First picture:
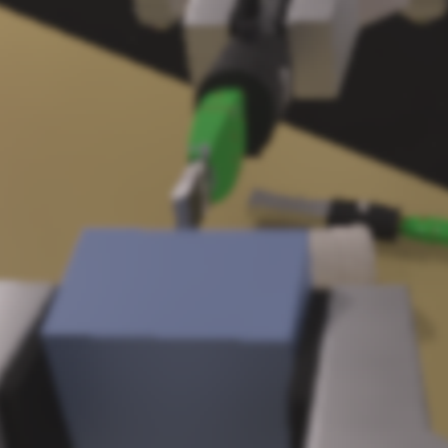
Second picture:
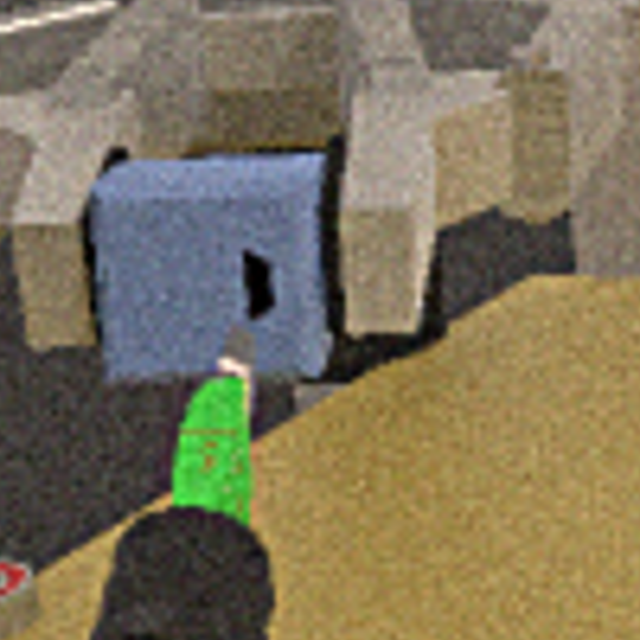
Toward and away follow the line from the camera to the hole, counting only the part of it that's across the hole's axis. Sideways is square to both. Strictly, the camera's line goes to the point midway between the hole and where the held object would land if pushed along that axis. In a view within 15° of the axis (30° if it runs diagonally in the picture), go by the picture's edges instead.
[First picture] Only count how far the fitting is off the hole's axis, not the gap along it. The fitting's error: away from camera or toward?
Away from the camera.
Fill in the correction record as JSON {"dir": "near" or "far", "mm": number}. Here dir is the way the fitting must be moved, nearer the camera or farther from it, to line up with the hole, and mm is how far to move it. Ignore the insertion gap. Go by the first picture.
{"dir": "near", "mm": 2.2}
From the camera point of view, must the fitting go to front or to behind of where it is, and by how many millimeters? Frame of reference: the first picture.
To front, 2.2 mm
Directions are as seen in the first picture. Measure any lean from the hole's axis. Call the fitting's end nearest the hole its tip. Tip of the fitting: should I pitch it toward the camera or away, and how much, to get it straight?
Away, 12°
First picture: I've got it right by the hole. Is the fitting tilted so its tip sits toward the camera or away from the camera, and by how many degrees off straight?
Tip toward the camera, 12°
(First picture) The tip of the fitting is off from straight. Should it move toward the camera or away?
away
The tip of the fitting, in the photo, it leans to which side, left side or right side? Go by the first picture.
left
